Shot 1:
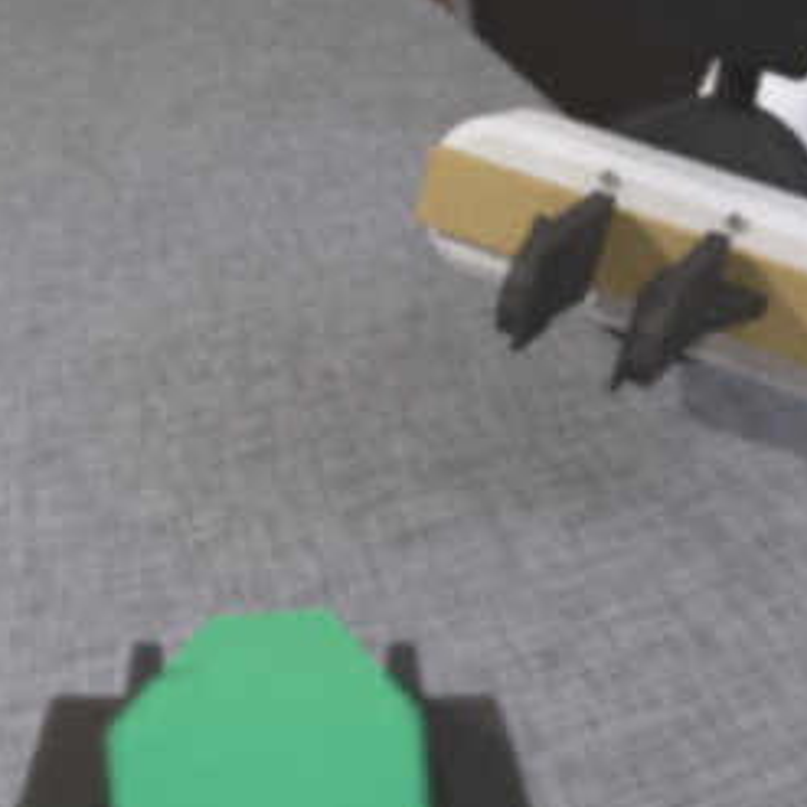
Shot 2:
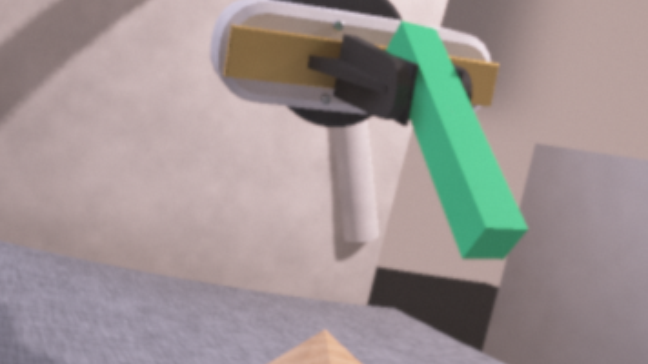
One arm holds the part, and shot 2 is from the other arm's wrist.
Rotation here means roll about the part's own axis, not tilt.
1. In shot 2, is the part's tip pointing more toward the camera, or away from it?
toward
